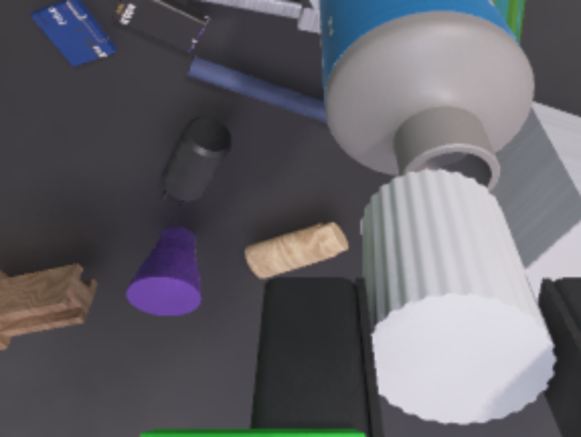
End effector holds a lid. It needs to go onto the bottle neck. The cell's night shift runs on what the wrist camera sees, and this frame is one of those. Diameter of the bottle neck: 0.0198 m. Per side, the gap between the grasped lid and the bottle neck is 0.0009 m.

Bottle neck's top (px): [450, 179]
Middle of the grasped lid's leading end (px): [431, 227]
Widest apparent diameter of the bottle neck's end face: 100 px
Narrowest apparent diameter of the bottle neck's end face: 63 px
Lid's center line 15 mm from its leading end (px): [444, 294]
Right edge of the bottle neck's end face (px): [500, 169]
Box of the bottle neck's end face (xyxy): [401, 145, 500, 210]
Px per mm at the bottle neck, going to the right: 5.1
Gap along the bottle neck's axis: 9 mm
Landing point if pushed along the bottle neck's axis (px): [422, 189]
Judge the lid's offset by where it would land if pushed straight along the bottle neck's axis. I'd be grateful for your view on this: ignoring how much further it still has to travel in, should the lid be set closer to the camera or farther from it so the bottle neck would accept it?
closer
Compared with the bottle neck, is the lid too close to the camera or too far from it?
Too far
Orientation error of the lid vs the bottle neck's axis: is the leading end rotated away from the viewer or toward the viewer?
Away
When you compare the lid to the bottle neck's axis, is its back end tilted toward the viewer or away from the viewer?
Toward
